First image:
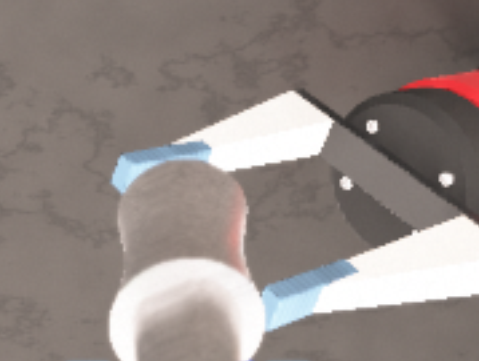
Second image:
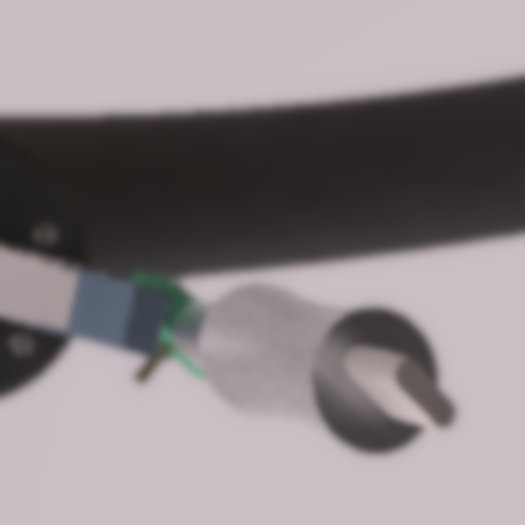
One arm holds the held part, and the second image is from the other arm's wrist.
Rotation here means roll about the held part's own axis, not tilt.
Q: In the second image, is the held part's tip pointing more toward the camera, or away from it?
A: toward
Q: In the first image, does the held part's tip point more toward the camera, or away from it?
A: away
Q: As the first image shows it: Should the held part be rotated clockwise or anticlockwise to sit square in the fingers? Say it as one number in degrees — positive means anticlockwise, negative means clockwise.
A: -27
